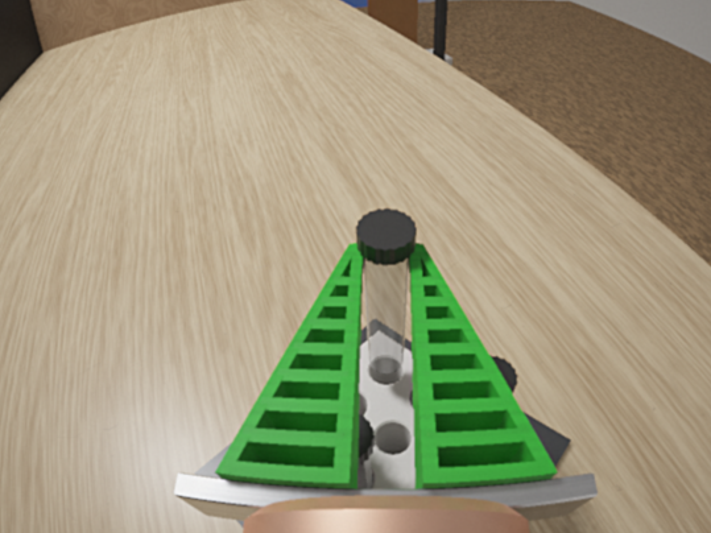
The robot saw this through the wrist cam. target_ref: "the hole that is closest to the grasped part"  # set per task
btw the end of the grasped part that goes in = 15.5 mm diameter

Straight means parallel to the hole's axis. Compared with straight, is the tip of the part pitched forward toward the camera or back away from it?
The tip is pitched back away from the camera.
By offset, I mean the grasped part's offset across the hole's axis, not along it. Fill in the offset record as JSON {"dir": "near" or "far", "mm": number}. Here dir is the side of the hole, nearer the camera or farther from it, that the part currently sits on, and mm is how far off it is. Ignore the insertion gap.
{"dir": "near", "mm": 4.2}
